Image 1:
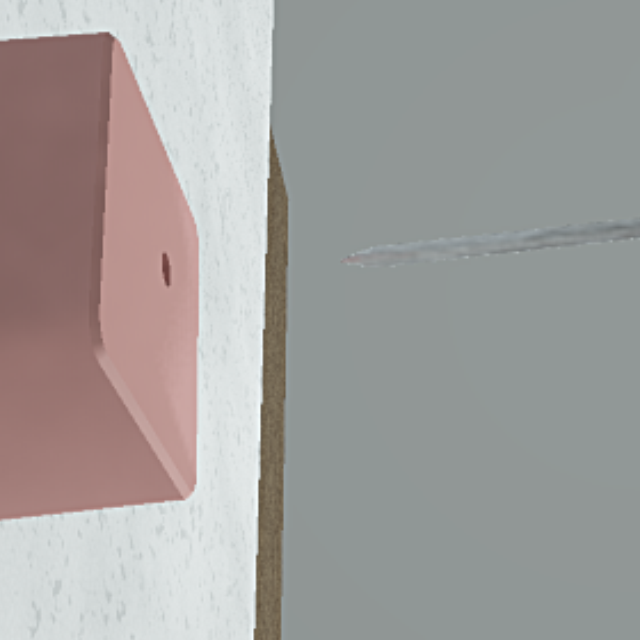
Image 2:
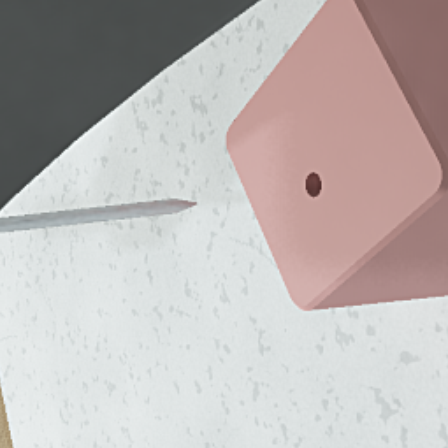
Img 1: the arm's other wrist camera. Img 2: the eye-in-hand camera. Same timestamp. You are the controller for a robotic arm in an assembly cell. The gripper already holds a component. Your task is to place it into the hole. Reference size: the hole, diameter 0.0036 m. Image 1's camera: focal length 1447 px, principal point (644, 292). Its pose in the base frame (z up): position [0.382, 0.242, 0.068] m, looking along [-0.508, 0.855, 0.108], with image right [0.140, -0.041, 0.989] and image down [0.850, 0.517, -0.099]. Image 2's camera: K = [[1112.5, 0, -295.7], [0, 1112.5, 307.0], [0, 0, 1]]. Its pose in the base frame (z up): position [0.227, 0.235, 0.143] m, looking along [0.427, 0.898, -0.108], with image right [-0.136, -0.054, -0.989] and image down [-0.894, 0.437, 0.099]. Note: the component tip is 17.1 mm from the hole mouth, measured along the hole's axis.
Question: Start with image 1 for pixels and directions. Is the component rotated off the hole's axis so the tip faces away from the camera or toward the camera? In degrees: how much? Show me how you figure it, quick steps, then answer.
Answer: If it were straight, the component would be seen about 85° from end-on
It's seen about 85° from end-on
Its rear end leans 85 - 85 = 0°
Final answer: 0°

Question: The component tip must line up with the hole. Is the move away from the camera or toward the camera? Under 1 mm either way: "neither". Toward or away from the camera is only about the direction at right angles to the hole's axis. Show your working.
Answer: Image 1: tip at (341, 260), hole at (166, 269)
Image 2: tip at (196, 203), hole at (313, 184)
Let g be the gap along the axis, d the offset away from image 1's camera, and s the offset downward in image 1
s ≈ 0.8 mm
In image 1 it looks 17.1 mm out along the axis: 0.98 g + 0.21 d = 17.1
In image 2 it looks 1.1 mm across the axis (down is positive): 0.88 d - 0.47 s = 1.1
Solving: g = 17.1 mm, d = 1.7 mm
Final answer: Toward

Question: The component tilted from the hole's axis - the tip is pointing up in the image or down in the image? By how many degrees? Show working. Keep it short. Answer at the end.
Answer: Tip at (341, 260)
20 mm back along its center line: (535, 239)
If it were straight, that would be at (535, 242)
The difference has a component of 2.7 px up in the image
At about 9.59 px/mm, that's 2.7 / 9.59 = 0.3 mm
Its rear end leans asin(0.3 / 20) = 1° that way, so its tip points down in the image
Final answer: Down, 1°
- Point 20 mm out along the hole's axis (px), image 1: (367, 250)
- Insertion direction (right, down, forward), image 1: [-0.99, 0.10, -0.11]
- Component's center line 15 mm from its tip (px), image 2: (98, 214)
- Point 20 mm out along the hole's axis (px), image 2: (183, 197)
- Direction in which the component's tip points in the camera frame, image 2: [0.99, -0.11, 0.12]
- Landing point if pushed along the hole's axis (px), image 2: (307, 193)
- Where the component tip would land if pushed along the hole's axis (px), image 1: (170, 277)
